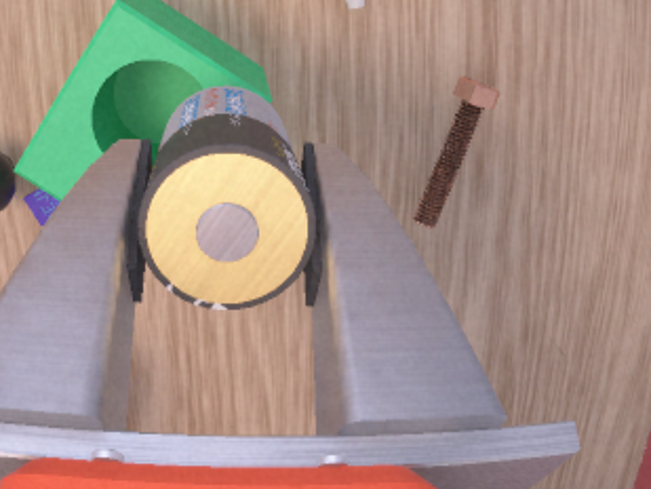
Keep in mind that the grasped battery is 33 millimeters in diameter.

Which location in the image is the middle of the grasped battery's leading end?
[225, 147]
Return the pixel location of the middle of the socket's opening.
[151, 120]
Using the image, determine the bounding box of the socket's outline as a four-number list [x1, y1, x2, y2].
[91, 59, 212, 179]
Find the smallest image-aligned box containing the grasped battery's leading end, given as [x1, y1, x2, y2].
[163, 85, 287, 205]
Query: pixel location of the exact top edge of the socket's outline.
[150, 59]
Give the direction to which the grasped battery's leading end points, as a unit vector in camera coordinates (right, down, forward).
[-0.01, -0.25, 0.97]
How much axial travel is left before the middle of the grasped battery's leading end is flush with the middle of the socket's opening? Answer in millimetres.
Unclear from nearly end-on: roughly 0 to 18 mm. A look from the side would help.
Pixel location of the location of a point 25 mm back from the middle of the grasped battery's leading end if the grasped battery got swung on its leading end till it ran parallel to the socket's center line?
[224, 174]
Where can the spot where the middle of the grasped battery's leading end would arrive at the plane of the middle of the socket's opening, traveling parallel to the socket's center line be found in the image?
[225, 134]
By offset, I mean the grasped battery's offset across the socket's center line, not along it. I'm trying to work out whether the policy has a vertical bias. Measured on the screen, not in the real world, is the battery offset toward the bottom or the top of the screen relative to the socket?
Bottom
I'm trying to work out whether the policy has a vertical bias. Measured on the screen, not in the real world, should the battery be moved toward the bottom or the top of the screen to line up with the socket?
Top
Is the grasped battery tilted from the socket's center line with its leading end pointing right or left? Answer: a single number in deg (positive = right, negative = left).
-1
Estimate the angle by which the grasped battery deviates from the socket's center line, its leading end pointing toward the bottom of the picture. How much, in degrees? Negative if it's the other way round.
0
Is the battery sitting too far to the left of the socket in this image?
No
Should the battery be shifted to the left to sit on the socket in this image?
Yes
